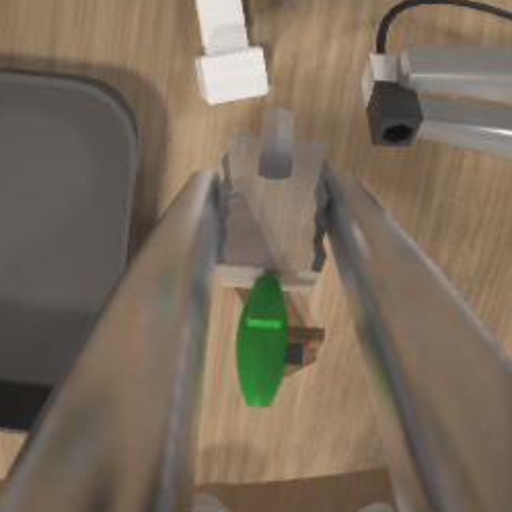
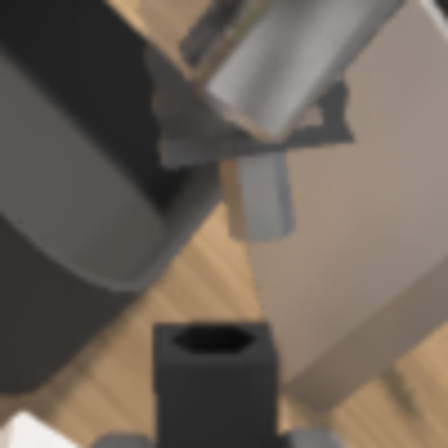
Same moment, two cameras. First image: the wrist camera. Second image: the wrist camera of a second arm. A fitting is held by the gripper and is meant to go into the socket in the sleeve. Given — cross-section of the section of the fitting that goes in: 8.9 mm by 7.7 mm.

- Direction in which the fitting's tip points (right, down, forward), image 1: [0.08, -0.94, 0.34]
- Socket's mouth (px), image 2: (214,339)
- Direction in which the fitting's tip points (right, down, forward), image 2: [0.15, 0.90, 0.42]
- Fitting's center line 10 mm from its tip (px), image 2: (253,162)
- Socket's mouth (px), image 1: (397,133)
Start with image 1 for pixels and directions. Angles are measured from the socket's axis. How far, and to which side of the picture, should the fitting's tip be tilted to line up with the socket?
6.7° to the left
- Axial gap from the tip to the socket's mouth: 1 mm
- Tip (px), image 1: (278,116)
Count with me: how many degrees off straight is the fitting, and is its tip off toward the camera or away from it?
5.9 degrees, toward the camera.
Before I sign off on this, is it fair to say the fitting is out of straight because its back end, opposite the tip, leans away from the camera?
Yes
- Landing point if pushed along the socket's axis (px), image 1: (277,112)
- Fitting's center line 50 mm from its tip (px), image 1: (264,318)
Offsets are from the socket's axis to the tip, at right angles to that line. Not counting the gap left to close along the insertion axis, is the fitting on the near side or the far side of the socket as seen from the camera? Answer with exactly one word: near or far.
near
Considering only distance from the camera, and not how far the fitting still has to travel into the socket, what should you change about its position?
Move it farther from the camera
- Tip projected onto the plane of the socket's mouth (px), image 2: (263,244)
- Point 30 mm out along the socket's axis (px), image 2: (210,52)
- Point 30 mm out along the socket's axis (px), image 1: (416,233)
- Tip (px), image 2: (263,235)
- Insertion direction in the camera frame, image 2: [0.02, 0.87, 0.50]
